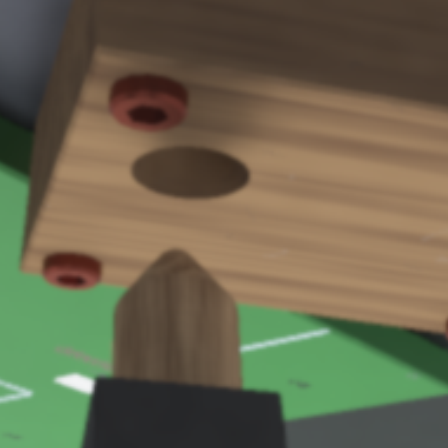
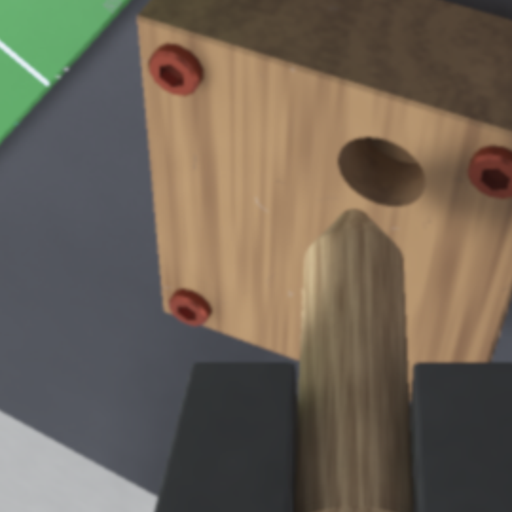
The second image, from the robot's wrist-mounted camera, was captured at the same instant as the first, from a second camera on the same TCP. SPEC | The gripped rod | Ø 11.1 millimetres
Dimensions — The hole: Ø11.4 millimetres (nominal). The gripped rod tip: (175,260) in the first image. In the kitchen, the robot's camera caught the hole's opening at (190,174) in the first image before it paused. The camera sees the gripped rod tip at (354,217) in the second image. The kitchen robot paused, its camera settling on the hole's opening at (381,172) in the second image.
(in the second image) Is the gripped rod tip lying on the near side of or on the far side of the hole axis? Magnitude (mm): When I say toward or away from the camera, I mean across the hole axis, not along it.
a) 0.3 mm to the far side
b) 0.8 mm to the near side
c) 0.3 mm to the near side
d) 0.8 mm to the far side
b
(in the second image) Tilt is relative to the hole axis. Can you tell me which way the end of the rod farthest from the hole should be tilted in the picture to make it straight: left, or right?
Left
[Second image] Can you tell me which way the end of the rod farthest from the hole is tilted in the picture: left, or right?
Right
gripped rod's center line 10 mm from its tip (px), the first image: (176,345)
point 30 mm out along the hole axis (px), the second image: (284,364)
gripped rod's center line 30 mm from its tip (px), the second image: (354,450)
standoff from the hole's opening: 8.9 mm
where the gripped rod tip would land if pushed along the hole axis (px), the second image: (379,167)
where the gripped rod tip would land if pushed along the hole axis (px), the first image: (181,173)
